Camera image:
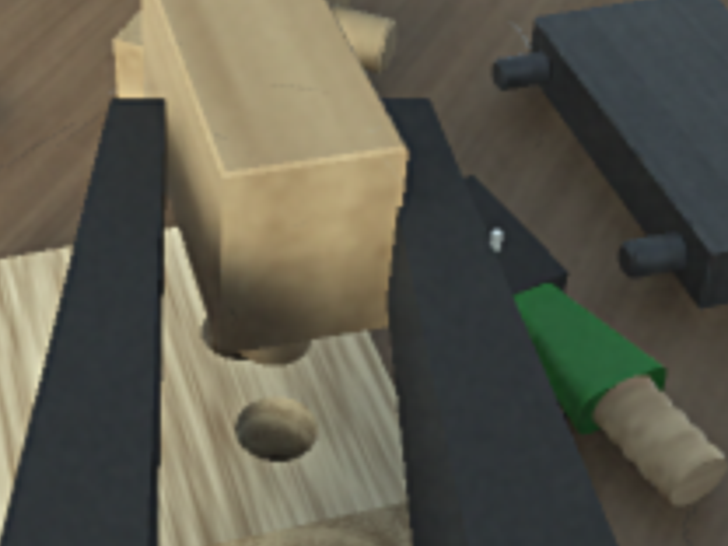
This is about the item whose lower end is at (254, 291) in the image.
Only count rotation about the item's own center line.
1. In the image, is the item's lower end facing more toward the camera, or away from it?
away
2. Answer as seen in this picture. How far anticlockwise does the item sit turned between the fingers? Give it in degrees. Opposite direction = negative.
13
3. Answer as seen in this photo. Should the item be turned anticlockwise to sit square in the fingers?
no
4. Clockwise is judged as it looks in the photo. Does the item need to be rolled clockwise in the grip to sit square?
yes
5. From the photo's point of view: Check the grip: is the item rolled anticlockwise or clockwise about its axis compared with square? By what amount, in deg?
13° anticlockwise
